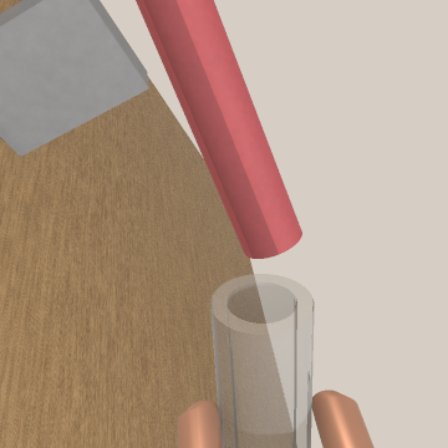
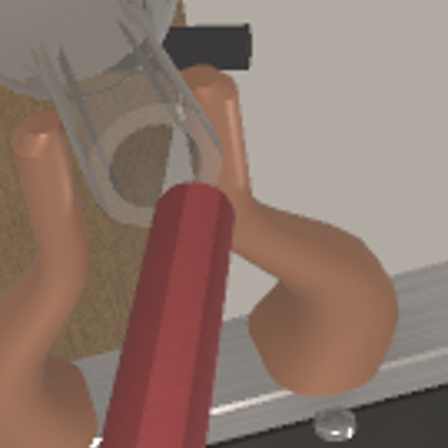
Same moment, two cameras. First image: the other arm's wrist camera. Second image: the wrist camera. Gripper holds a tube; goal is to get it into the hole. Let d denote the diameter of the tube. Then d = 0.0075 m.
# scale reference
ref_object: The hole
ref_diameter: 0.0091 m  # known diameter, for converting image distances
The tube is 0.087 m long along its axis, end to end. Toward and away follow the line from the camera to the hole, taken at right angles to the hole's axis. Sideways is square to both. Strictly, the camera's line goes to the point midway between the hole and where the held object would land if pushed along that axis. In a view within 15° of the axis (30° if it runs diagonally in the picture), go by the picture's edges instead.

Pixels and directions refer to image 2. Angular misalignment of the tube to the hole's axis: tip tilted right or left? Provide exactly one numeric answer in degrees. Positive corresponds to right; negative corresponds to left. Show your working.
Tip at (194,217)
30 mm back along its center line: (160,404)
If it were straight, that would be at (295,409)
The difference has a component of 117.1 px left
At about 13.56 px/mm, that's 117.1 / 13.56 = 8.6 mm
Its back end leans asin(8.6 / 30) = 17° that way, so its tip points right
=> +17
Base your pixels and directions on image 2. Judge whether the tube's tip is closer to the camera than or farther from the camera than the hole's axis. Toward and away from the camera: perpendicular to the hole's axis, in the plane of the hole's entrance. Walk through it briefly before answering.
Image 2: tip at (194,217), hole at (155,166)
Image 1: tip at (272,241), hole at (261,301)
Let g be the gap along the axis, d the offset away from image 2's camera, and s the offset to the right in image 2
s ≈ 1.1 mm
In image 2 it looks 5.9 mm out along the axis: 0.5 g + 0.87 d - 0.01 s = 5.9
In image 1 it looks 7.2 mm out along the axis: 0.81 g - 0.54 d + 0.22 s = 7.2
Solving: g = 9.5 mm, d = 1.3 mm
=> Farther
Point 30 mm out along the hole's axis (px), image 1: (255,69)
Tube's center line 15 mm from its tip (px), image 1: (227,129)
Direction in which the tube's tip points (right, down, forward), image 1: [0.39, 0.87, 0.31]
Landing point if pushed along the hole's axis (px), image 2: (170,172)
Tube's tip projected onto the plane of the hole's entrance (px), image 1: (273,305)
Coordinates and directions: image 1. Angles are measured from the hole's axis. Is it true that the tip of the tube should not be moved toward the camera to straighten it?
Yes
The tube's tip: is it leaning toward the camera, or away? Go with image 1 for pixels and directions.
toward
